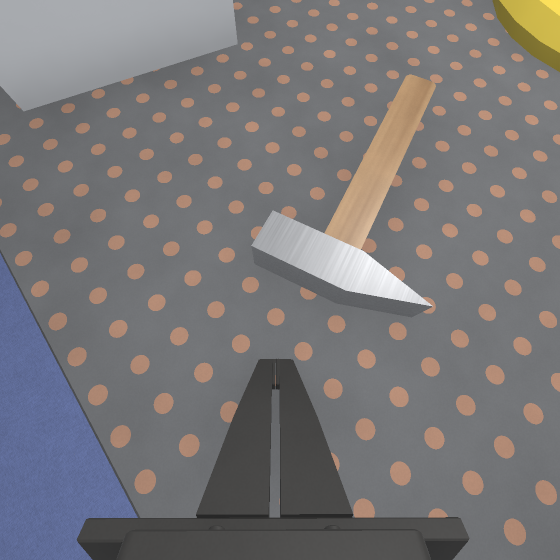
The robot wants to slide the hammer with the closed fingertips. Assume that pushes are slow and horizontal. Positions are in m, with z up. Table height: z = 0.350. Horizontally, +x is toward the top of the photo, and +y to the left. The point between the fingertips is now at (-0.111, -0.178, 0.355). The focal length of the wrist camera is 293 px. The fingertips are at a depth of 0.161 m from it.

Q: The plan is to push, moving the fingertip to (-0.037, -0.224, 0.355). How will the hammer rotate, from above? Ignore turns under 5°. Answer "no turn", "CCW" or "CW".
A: CCW

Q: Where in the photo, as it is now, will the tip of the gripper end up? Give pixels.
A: (349, 241)
